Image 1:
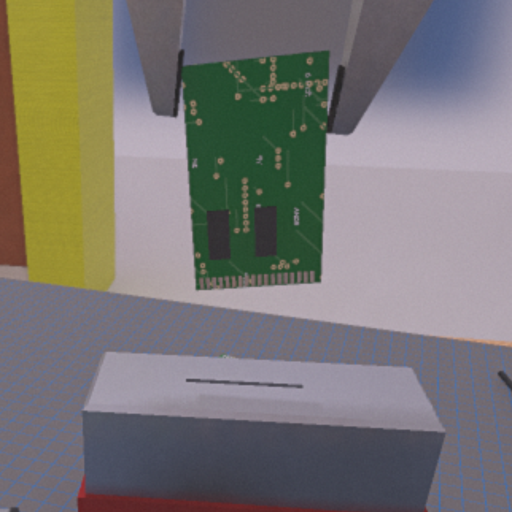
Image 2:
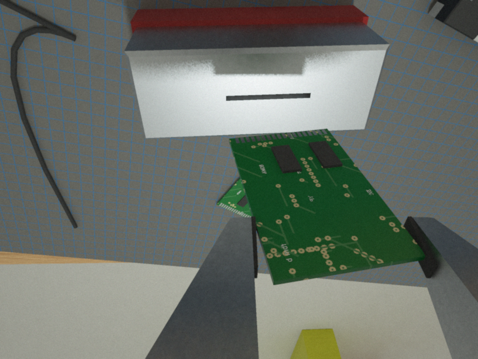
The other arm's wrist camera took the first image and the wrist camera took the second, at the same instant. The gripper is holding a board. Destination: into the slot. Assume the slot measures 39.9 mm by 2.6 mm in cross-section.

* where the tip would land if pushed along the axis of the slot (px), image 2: (266, 93)
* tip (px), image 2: (278, 135)
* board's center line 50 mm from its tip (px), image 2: (330, 229)
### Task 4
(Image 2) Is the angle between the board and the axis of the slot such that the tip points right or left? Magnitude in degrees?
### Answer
left, 6.7°
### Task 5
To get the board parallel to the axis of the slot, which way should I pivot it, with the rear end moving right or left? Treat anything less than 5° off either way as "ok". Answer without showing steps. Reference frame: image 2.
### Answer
left
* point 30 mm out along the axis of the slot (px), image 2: (279, 131)
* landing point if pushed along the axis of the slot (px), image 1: (247, 385)
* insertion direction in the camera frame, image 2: [-0.07, -0.64, 0.76]
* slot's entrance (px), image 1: (244, 383)
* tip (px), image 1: (257, 286)
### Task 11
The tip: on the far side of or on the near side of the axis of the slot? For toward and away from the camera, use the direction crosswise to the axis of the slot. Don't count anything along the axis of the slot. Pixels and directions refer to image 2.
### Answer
near side
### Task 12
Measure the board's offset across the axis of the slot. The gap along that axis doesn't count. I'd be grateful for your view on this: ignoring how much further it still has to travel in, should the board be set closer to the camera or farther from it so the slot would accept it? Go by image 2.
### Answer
farther
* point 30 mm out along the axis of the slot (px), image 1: (252, 300)
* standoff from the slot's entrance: 35.4 mm
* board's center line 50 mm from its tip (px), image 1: (255, 113)
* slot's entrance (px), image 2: (268, 96)
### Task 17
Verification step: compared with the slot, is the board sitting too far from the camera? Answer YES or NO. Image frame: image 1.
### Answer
NO
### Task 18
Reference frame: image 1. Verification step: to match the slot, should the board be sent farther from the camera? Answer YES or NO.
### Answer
YES
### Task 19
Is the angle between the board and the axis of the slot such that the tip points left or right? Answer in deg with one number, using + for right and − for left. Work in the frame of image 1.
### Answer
6.3
